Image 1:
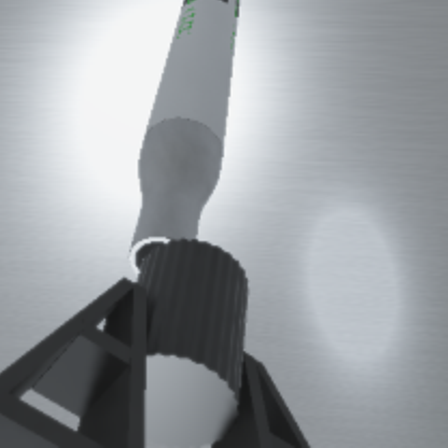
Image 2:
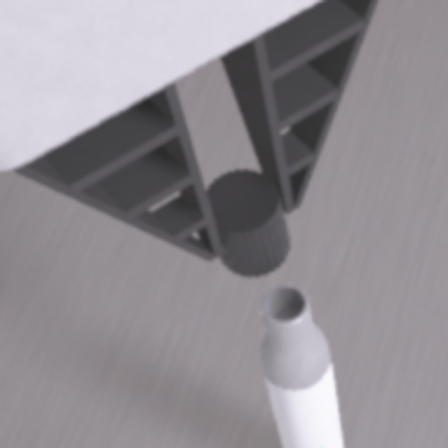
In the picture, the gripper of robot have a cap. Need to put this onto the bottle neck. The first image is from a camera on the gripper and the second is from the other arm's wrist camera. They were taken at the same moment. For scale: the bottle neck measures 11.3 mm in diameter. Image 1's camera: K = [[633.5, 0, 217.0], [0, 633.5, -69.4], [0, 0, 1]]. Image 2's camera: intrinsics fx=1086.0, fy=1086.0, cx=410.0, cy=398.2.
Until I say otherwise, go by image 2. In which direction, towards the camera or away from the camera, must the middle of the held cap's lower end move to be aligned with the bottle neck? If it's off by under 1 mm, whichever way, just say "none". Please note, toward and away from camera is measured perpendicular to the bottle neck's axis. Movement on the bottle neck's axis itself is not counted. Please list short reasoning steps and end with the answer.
Image 2: leading end at (254, 246), bottle neck at (284, 303)
Image 1: leading end at (193, 281), bottle neck at (160, 261)
Let g be the gap along the axis, d the offset away from image 2's camera, and s the offset to the right in image 2
s ≈ -4.1 mm
In image 2 it looks 14.0 mm out along the axis: 0.54 g + 0.84 d + 0.01 s = 14.0
In image 1 it looks 1.7 mm out along the axis: 0.76 g - 0.4 d + 0.52 s = 1.7
Solving: g = 10.3 mm, d = 10.1 mm
Answer: towards
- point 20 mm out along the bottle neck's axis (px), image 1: (137, 379)
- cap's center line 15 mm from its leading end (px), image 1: (175, 380)
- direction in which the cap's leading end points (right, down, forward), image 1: [0.12, -0.33, 0.93]
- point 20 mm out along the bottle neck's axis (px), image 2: (275, 254)
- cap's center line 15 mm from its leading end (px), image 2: (243, 208)
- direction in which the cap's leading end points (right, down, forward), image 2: [0.03, 0.43, 0.90]
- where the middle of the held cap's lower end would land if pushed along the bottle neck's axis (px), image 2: (260, 271)
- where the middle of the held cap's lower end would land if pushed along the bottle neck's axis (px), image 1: (201, 227)

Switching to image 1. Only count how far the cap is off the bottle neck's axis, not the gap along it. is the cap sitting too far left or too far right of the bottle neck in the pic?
too far right

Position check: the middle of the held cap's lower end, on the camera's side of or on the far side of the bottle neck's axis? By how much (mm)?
camera's side, 9.2 mm

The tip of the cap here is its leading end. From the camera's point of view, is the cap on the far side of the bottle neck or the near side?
The near side

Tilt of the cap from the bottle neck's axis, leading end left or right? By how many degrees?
right, 2 degrees
